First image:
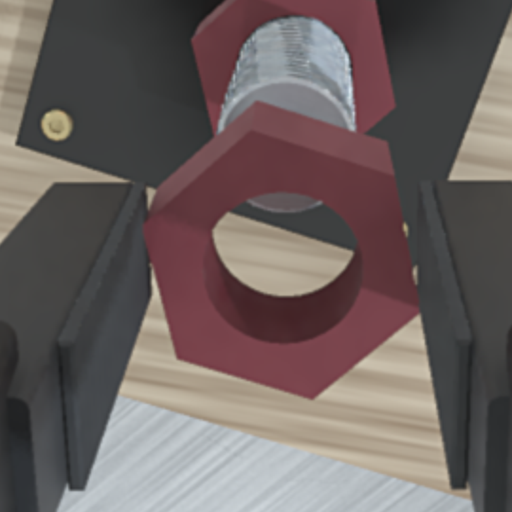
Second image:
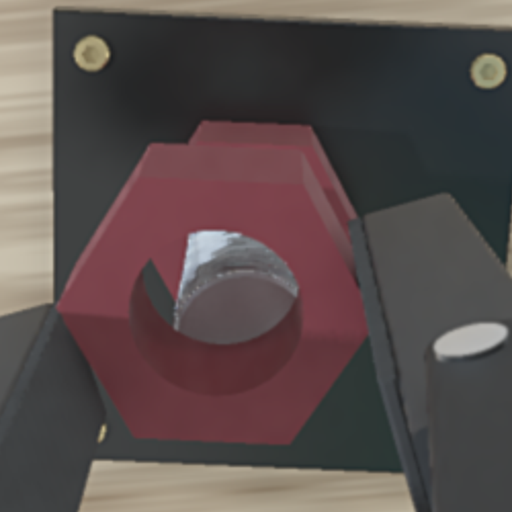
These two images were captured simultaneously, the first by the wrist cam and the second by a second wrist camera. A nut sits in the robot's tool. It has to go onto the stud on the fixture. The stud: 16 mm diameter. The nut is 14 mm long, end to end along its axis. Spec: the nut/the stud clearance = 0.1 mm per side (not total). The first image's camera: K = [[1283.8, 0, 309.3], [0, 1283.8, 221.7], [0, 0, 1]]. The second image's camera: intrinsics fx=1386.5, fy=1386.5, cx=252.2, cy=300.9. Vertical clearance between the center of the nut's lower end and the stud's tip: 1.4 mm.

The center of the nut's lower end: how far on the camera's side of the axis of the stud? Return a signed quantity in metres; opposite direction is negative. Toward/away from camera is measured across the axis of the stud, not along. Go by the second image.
0.0082
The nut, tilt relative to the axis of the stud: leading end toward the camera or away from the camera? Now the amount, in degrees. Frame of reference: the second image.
toward, 0.8°
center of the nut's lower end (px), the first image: [285, 227]
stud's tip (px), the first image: [285, 147]
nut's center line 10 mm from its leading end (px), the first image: [283, 257]
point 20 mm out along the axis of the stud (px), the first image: [279, 203]
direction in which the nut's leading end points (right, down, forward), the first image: [0.00, -0.31, 0.95]
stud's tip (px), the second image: [245, 342]
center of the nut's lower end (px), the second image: [221, 269]
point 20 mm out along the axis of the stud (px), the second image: [242, 419]
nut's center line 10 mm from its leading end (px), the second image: [217, 302]
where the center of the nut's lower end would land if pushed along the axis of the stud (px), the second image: [222, 265]
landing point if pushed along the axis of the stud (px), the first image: [286, 223]
